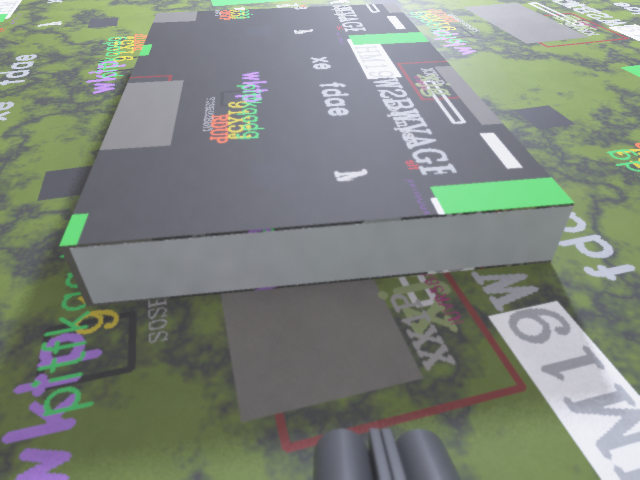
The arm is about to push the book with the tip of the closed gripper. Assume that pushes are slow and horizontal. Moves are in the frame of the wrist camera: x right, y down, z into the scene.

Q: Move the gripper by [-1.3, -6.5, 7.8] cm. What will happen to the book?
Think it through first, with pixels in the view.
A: The push goes from [379, 479] to [312, 169].
In the view, it goes mostly up.
The center of mass is at [295, 100].
The push's line passes through the center of mass.
Pushing up, through the center of mass, slides it with almost no turn.
Answer: It slides along with almost no turn.

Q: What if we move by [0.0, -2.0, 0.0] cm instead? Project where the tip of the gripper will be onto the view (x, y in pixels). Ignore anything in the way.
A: [379, 366]

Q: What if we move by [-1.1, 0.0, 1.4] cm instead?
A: [318, 447]

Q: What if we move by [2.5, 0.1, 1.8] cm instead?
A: [487, 442]
